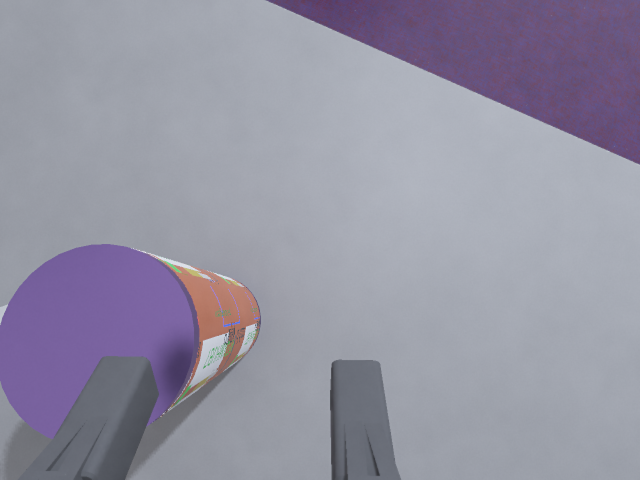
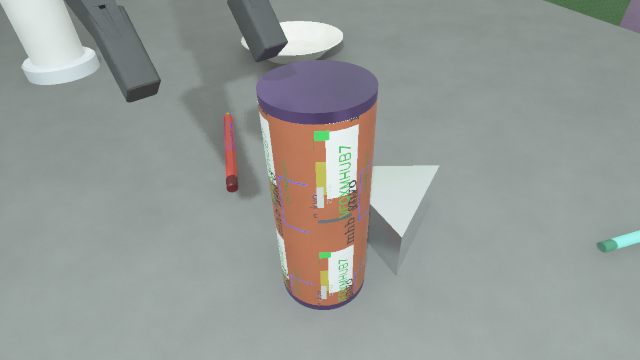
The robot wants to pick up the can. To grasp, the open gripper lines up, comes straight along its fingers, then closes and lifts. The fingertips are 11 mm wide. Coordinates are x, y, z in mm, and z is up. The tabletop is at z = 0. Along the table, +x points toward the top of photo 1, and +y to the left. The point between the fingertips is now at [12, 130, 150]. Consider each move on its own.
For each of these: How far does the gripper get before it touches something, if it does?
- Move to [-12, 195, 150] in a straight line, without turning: All the way
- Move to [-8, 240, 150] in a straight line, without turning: All the way
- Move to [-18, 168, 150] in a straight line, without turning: All the way
